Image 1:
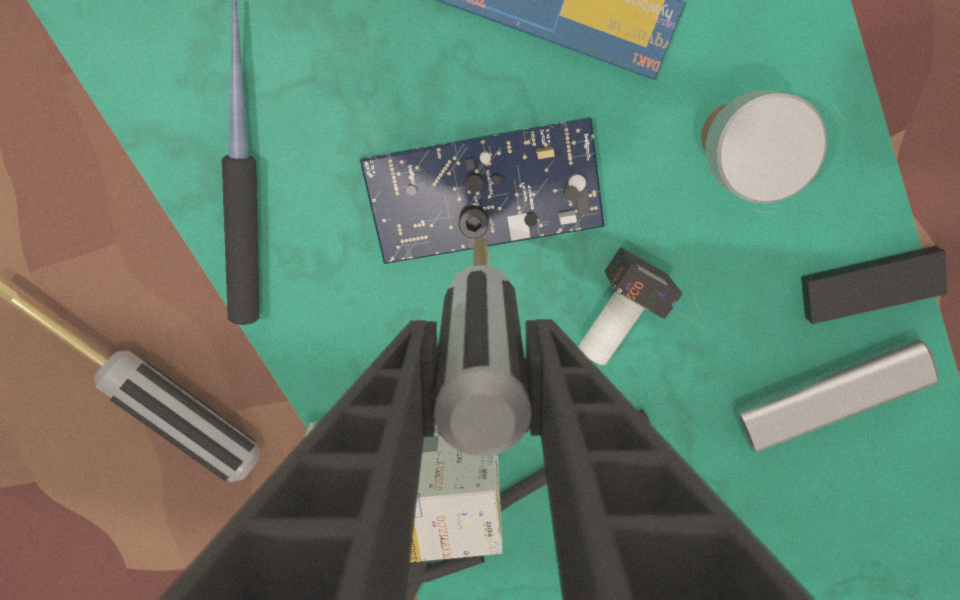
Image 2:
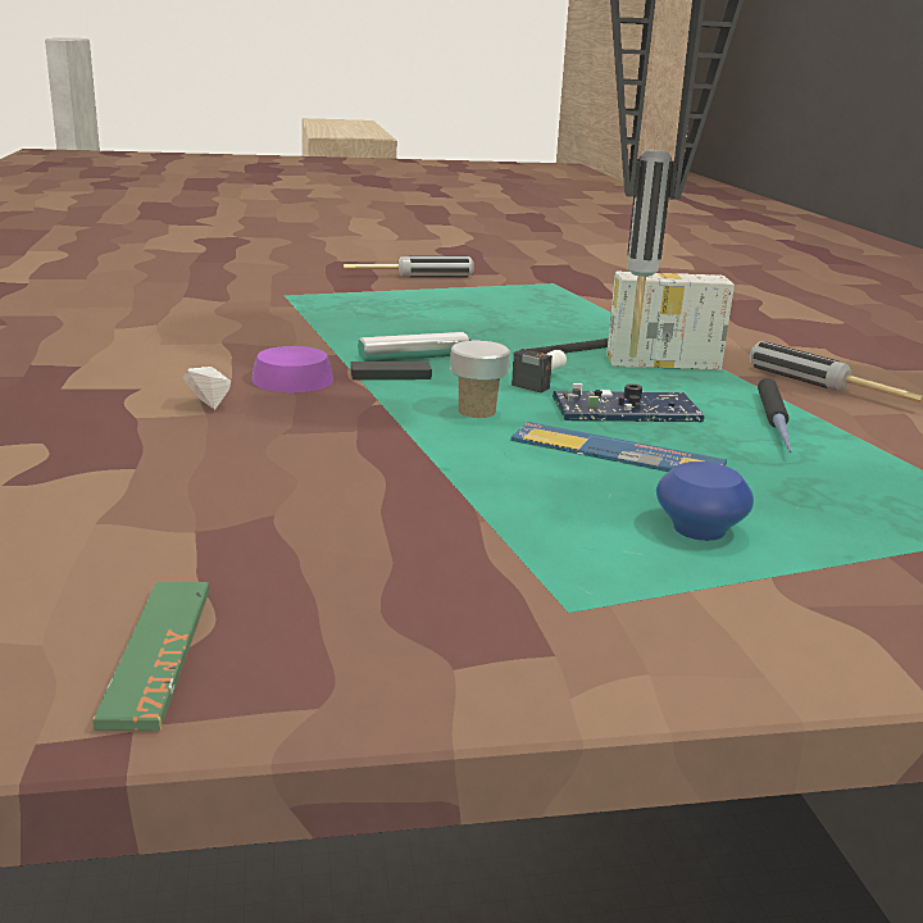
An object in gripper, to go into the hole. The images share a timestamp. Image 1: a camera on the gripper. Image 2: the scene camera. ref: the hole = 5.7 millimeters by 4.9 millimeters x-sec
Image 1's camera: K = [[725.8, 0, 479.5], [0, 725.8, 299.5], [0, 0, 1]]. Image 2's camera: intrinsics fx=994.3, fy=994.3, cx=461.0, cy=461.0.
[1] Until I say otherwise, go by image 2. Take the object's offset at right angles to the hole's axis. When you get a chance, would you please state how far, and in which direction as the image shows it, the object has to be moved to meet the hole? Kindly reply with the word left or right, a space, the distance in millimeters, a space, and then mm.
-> right 2.7 mm
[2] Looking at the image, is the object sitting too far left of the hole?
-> Yes
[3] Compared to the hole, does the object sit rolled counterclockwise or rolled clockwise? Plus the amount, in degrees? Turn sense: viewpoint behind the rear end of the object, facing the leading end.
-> clockwise, 9 degrees
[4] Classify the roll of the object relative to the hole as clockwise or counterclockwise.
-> clockwise
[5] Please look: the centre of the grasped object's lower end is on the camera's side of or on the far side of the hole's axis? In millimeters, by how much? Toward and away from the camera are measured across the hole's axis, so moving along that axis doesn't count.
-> far side, 1.5 mm
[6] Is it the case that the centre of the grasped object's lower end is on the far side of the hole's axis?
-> yes
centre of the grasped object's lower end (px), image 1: [480, 243]
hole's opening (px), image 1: [473, 224]
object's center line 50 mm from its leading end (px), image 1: [481, 294]
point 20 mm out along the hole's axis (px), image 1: [473, 239]
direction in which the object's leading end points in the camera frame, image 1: [0.00, -0.35, 0.94]
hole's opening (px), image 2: [633, 386]
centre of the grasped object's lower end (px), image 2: [632, 356]
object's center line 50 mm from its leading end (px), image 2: [642, 273]
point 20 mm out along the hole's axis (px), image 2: [637, 354]
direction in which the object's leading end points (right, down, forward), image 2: [-0.04, 0.92, 0.39]
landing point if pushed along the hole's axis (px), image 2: [629, 385]
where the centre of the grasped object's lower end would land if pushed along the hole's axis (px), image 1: [480, 229]
